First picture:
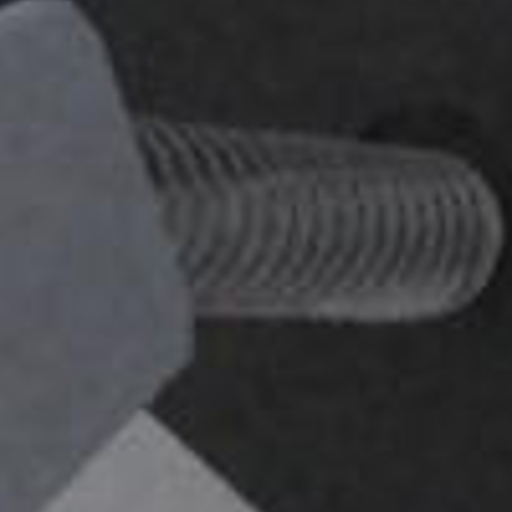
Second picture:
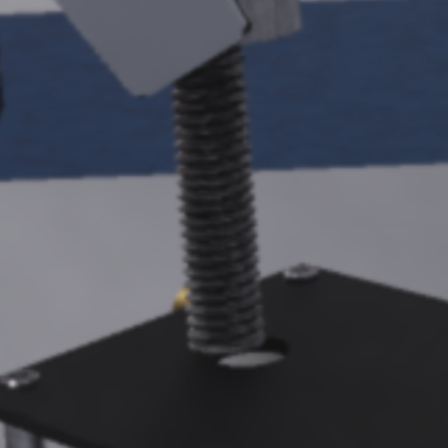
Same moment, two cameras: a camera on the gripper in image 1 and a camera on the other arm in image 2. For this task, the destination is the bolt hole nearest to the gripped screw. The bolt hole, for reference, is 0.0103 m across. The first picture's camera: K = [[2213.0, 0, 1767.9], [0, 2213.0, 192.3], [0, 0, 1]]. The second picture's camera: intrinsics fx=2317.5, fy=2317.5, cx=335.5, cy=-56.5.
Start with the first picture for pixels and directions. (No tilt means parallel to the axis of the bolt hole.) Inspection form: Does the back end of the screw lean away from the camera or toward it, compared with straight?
The back end leans 4° away from the camera.
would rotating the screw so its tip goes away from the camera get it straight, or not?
yes
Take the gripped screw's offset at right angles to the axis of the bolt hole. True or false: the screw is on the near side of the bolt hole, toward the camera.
True
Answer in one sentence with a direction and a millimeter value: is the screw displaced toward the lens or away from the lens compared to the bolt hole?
It is displaced 1.6 mm toward the lens.
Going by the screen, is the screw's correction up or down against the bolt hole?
The correction is up on the screen.
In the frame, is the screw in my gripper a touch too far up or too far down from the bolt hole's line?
down
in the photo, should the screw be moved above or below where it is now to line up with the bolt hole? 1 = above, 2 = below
1
